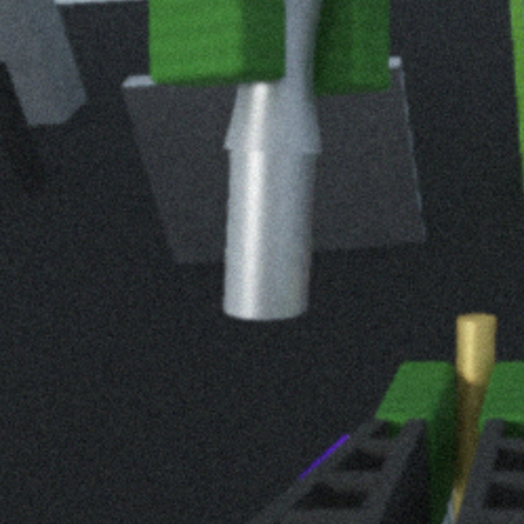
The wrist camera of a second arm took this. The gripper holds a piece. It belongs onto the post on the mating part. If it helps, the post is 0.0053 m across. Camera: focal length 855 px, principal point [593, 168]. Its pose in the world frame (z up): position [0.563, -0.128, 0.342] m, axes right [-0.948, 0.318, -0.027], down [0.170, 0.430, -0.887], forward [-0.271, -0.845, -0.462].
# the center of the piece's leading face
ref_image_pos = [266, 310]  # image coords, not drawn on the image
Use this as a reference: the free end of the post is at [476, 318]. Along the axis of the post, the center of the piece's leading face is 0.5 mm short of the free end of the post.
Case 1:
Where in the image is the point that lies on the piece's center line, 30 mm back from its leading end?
[276, 99]
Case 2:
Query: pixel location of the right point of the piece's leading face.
[307, 310]
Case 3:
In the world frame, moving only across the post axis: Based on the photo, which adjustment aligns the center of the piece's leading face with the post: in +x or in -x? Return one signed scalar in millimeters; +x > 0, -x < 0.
-28.4
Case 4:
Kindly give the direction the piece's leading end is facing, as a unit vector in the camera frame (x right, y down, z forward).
[-0.07, 1.00, 0.07]
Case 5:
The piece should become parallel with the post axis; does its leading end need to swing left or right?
right
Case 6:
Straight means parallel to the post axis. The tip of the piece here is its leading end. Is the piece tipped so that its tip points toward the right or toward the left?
Its tip points toward the left.
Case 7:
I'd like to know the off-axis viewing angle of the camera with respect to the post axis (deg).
79°
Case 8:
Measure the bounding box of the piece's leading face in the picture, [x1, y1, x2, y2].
[224, 301, 307, 320]
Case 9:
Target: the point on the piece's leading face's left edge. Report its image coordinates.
[224, 309]
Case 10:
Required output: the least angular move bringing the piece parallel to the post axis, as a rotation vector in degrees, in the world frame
[3, 1, 1]
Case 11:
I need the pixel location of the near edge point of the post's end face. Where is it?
[478, 321]
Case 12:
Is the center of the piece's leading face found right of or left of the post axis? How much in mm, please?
left, 29.2 mm
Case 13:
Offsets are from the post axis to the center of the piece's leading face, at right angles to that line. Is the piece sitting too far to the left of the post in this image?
Yes
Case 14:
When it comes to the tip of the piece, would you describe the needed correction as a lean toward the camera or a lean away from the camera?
Toward
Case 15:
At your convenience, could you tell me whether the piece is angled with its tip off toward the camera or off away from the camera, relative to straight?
Away
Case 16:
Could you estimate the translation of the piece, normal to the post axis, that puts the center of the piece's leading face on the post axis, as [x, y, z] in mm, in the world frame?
[-28.4, 9.1, -1.9]
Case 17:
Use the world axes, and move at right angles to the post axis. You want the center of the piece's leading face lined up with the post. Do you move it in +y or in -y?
+y
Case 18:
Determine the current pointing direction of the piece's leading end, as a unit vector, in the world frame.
[0.22, 0.35, -0.91]
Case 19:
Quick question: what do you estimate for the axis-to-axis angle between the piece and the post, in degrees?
4°
